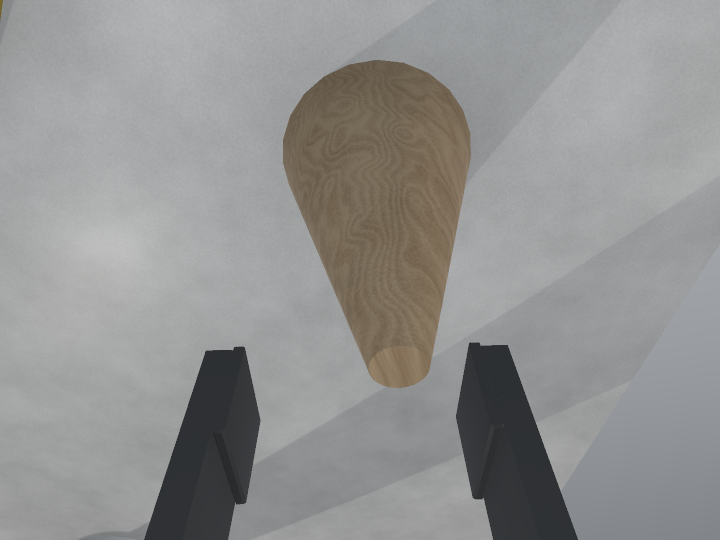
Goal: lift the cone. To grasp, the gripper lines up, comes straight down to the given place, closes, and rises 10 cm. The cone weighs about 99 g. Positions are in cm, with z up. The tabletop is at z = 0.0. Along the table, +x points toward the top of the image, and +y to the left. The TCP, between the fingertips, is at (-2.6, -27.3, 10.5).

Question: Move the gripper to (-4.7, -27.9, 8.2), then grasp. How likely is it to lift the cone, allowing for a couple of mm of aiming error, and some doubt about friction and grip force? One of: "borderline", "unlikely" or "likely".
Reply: unlikely

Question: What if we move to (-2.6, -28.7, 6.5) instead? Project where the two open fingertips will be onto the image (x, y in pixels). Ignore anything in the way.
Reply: (327, 268) and (484, 266)

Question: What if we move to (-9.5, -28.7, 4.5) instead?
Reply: (337, 379) and (446, 377)

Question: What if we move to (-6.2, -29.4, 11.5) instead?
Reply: (356, 517) and (537, 513)

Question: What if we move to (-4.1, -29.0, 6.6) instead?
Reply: (340, 313) and (487, 311)

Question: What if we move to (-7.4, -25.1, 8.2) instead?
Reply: (213, 429) and (354, 426)

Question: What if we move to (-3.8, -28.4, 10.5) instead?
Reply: (310, 420) and (503, 416)
